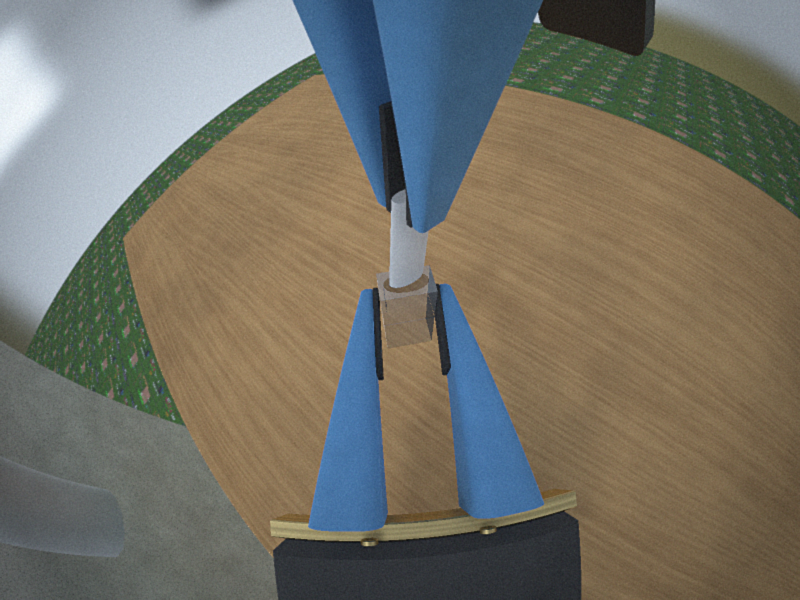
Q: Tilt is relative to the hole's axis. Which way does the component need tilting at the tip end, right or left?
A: Right
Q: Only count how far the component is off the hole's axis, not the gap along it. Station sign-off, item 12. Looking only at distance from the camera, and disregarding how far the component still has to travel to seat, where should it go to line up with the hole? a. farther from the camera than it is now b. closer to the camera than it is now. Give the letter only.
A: b
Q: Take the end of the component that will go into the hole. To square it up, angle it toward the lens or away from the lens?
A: Away from the lens
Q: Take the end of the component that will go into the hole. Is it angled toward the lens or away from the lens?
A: Toward the lens
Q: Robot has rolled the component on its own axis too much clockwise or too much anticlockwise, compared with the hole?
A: anticlockwise
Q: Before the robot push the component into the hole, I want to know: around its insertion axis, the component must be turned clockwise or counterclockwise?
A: Clockwise
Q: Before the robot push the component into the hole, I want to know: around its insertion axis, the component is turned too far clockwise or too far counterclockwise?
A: Too far counterclockwise
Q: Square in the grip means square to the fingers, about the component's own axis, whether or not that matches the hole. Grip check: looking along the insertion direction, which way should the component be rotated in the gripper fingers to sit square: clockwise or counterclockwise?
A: Counterclockwise
